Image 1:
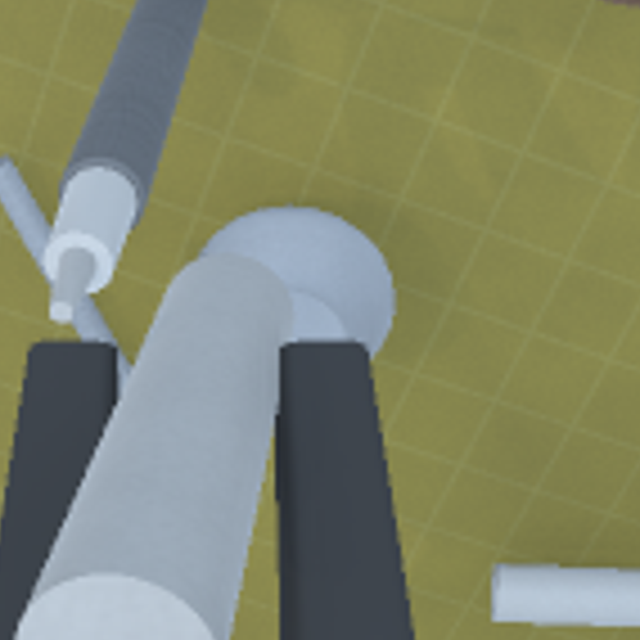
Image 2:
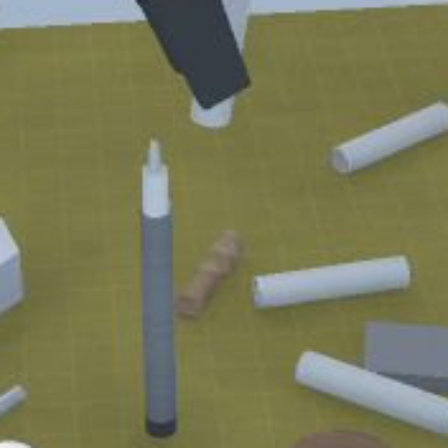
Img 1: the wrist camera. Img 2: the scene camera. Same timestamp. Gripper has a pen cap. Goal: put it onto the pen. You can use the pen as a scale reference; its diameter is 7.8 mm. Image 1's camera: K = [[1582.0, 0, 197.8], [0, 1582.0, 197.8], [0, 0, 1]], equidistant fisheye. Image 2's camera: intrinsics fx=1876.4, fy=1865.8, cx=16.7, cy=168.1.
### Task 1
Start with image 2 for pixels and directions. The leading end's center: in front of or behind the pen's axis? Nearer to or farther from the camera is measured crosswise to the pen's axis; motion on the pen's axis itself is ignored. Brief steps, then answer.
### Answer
Image 2: leading end at (209, 119), pen at (154, 142)
Image 1: leading end at (228, 315), pen at (61, 312)
Let g be the gap along the axis, d the offset away from image 2's camera, and s the offset to the right in image 2
s ≈ 15.4 mm
In image 2 it looks 6.0 mm out along the axis: 0.85 g + 0.53 d - 0.01 s = 6.0
In image 1 it looks 12.9 mm across the axis (right is positive): -1.0 d + 0.07 s = 12.9
Solving: g = 14.6 mm, d = -11.8 mm
Final answer: In front

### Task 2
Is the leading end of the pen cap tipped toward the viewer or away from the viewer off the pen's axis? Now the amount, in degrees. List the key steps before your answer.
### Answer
Leading end at (209, 119)
30 mm back along its center line: (226, 18)
If it were straight, that would be at (209, 22)
The difference has a component of 5.0 px away from the viewer
At about 1.8 px/mm, that's 5.0 / 1.8 = 2.8 mm
Its back end leans asin(2.8 / 30) = 5° that way, so its leading end points toward the viewer
Final answer: 5° toward
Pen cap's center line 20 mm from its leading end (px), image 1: (197, 414)
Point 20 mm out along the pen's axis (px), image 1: (17, 434)
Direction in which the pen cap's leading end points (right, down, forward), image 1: [0.13, -0.28, 0.95]
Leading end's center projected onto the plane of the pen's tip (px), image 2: (209, 164)
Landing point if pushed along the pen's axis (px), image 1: (243, 231)

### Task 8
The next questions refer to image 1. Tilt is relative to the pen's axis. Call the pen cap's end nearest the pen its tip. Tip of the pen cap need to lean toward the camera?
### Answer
Yes

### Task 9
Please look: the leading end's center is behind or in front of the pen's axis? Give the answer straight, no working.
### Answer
In front
